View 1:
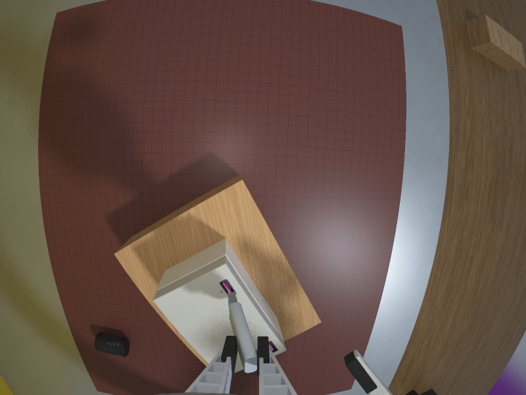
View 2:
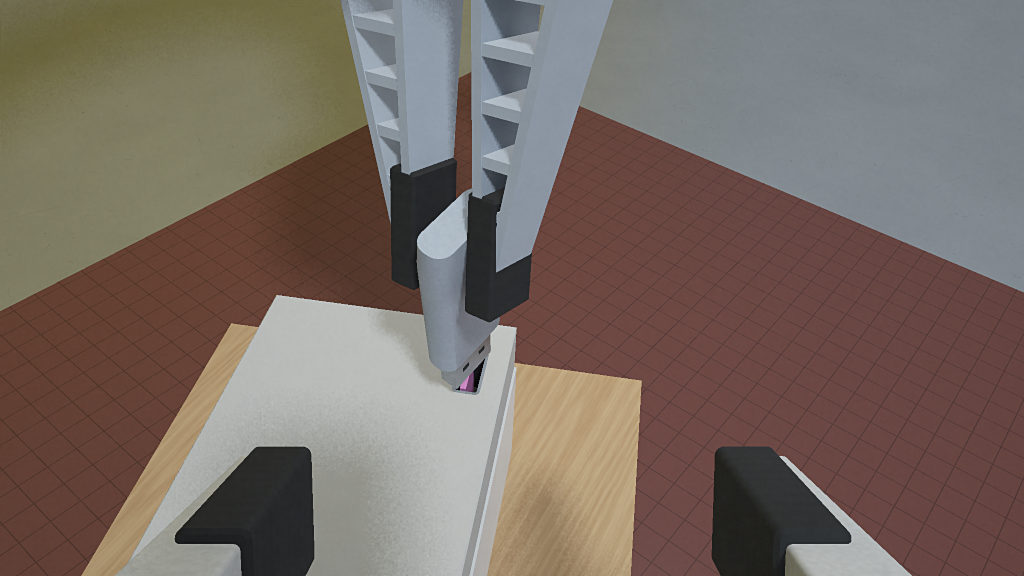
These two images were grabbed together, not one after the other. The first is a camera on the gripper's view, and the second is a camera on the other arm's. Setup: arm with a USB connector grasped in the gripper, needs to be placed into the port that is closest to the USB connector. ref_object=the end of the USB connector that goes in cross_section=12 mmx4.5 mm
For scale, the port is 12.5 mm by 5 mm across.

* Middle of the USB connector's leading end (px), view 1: (231, 298)
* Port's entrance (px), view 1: (228, 288)
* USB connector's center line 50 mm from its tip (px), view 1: (250, 362)
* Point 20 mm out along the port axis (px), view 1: (228, 304)
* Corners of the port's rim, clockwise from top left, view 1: (219, 283), (226, 279), (235, 293), (229, 296)
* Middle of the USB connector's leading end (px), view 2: (466, 364)
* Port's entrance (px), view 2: (470, 371)
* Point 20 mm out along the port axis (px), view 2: (471, 306)
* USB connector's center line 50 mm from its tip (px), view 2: (458, 230)
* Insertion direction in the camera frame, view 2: [-0.04, 0.76, 0.65]
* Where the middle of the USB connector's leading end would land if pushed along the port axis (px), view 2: (466, 385)
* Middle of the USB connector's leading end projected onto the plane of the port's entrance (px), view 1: (231, 293)

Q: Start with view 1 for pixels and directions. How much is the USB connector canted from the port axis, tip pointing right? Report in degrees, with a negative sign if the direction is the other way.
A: -9

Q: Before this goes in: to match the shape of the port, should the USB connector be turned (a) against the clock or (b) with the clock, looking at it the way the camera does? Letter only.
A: a

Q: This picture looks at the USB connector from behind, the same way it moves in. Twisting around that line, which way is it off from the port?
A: Clockwise.

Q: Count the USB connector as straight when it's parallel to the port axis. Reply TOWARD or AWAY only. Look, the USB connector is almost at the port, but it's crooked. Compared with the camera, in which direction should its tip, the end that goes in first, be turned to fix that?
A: AWAY

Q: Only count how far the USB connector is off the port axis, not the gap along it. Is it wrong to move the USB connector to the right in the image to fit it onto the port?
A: Yes

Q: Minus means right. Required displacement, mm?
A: 1.9 mm

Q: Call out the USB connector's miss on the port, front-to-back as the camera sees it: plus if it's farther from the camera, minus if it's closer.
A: +3.9 mm

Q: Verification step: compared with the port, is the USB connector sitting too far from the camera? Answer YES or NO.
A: YES

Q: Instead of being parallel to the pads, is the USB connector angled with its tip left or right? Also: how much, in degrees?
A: Left, 16 deg

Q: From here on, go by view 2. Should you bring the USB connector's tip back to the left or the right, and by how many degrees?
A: The left, 2°

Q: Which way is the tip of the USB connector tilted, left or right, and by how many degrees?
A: Right, 2 degrees
